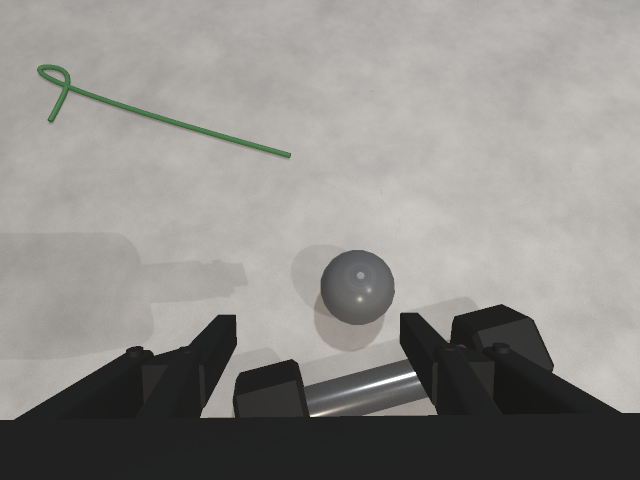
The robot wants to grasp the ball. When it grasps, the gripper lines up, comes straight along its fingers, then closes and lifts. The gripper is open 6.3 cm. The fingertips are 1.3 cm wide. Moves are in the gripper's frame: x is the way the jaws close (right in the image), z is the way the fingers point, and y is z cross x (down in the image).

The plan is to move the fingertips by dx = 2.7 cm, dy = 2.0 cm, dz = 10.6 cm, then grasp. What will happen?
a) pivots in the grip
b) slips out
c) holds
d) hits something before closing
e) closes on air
c

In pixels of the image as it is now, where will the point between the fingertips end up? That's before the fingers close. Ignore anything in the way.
[359, 303]

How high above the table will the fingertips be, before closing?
2.6 cm

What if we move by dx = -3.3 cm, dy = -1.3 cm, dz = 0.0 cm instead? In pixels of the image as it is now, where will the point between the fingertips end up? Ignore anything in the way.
[232, 297]

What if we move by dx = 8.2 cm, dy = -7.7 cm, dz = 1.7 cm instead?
[520, 130]
